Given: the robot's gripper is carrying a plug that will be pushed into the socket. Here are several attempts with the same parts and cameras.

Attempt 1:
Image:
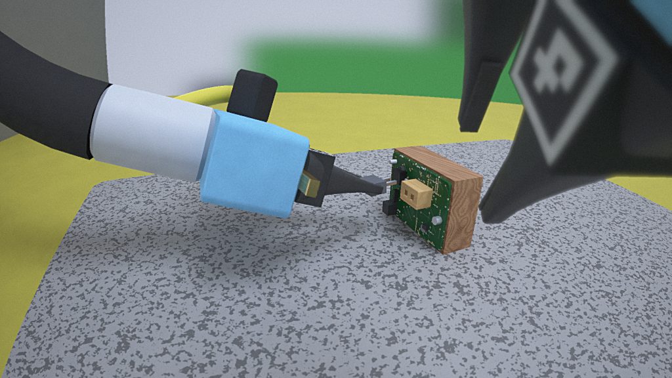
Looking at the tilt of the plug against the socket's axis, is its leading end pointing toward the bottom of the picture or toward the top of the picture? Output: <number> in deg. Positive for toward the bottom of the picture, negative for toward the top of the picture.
-4
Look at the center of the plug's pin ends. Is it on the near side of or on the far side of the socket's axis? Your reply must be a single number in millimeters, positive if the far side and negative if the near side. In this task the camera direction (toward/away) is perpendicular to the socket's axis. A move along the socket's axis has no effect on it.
+18.1
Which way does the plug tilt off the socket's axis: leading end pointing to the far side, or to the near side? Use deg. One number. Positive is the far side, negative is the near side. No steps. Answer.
+3

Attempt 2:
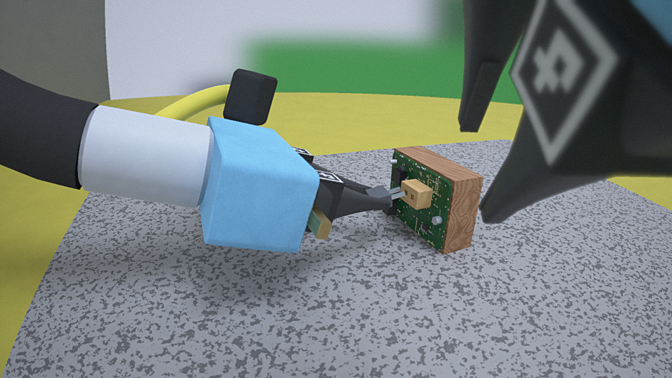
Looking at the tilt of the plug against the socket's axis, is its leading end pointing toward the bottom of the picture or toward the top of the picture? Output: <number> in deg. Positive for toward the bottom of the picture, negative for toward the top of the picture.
-6
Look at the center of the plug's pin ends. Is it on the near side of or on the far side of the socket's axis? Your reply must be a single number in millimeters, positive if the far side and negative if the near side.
+3.0
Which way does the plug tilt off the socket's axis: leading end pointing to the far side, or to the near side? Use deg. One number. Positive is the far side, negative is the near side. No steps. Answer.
-14

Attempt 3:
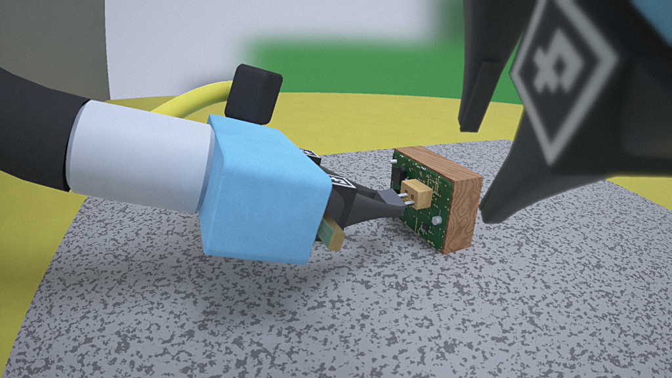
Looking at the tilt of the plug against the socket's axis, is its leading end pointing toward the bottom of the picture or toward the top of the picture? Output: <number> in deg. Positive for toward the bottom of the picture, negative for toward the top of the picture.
-1
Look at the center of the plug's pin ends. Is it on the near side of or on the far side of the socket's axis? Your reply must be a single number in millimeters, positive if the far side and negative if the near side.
-6.1
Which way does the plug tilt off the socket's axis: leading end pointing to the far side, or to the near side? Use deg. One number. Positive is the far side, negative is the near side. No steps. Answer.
+9

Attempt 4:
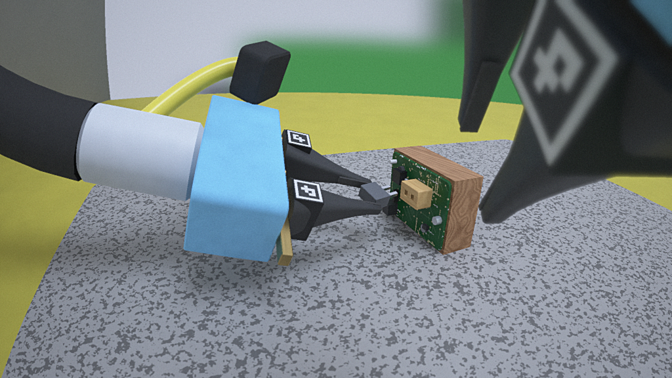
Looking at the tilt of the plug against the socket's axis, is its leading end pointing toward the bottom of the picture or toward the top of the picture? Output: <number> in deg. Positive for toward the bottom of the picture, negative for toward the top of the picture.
-5
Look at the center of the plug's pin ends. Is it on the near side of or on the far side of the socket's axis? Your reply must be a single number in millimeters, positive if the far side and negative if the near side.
+9.2
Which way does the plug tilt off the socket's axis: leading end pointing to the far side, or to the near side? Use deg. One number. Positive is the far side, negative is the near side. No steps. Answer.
+13

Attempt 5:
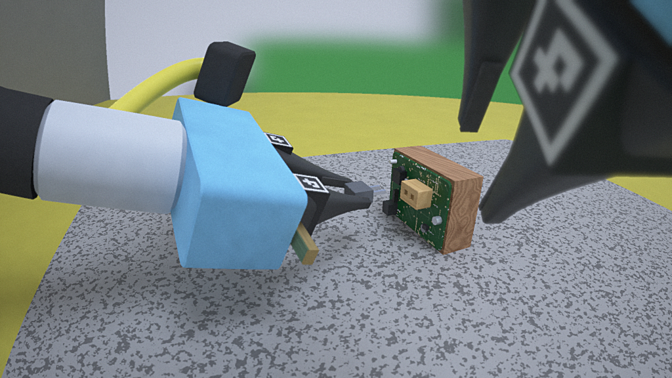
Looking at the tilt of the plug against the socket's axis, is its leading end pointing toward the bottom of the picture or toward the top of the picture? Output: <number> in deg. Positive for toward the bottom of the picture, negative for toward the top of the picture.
0
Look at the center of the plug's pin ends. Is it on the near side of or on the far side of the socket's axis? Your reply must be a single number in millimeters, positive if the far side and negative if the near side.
+1.1
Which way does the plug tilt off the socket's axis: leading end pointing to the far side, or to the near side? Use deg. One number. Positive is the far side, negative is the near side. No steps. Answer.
0

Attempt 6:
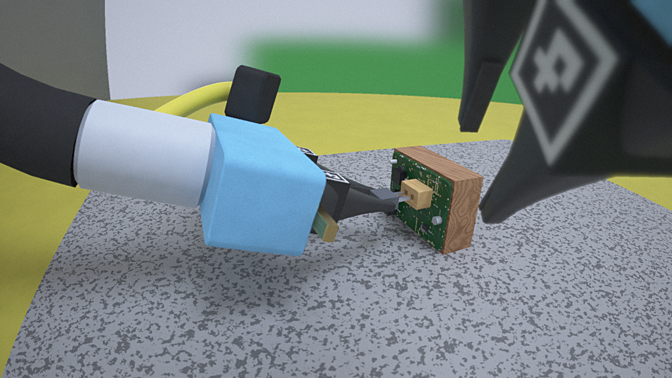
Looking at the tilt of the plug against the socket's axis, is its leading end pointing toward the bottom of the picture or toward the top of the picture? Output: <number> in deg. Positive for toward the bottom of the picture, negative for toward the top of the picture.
0
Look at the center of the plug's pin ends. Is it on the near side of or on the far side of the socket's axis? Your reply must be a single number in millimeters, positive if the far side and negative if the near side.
0.0
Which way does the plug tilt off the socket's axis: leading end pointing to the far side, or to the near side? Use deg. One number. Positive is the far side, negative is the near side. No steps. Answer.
0

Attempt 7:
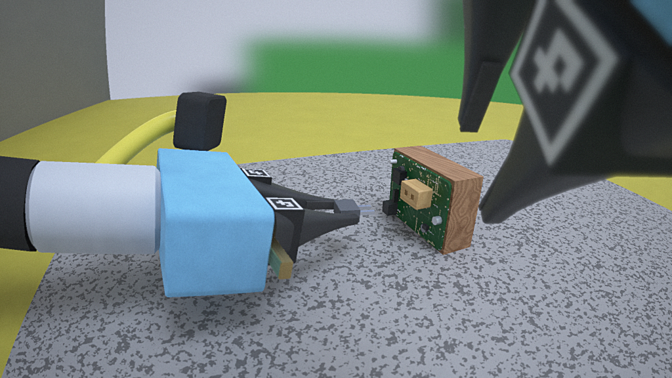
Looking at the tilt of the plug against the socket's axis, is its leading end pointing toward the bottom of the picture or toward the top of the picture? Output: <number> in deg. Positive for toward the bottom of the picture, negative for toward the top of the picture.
+7
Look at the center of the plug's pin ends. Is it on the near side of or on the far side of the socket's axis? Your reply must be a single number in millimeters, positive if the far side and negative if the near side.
+2.1
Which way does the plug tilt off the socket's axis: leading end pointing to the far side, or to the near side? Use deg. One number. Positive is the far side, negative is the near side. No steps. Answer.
-7

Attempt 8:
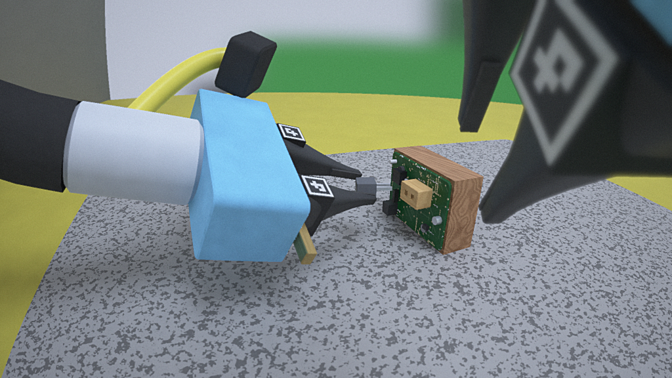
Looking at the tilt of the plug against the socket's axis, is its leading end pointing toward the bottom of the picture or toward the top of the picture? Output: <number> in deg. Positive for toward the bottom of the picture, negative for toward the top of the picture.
+9
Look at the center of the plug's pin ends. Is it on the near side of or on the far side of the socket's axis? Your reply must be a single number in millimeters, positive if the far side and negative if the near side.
+5.5
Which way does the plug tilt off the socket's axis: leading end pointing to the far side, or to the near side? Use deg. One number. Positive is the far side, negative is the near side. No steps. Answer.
-20
